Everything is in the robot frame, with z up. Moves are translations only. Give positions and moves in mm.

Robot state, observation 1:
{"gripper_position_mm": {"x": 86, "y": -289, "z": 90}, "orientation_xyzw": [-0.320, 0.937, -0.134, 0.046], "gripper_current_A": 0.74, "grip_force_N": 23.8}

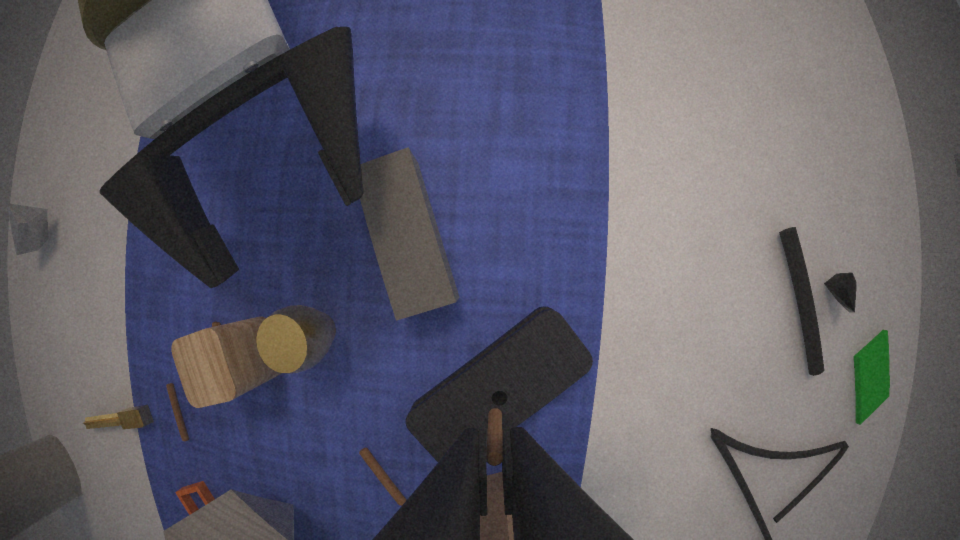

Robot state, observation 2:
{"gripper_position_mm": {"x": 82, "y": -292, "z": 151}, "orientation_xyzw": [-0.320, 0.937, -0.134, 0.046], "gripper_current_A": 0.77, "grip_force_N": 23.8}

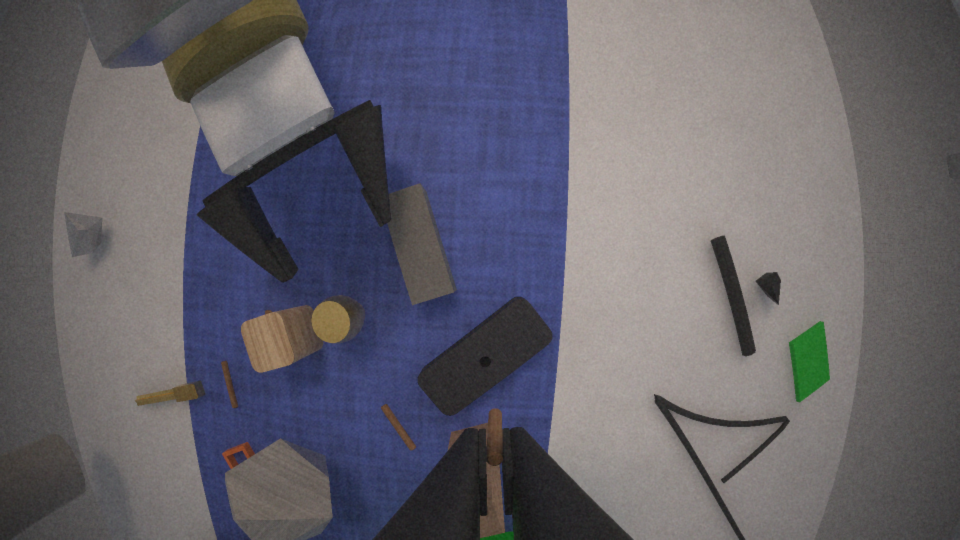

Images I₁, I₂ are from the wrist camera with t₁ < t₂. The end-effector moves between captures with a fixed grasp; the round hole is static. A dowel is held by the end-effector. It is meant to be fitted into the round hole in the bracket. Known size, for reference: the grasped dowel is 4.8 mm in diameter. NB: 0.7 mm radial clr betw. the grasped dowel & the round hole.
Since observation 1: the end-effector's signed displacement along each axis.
{"x": -4, "y": -3, "z": 61}
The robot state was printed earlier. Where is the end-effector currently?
{"x": 82, "y": -292, "z": 151}
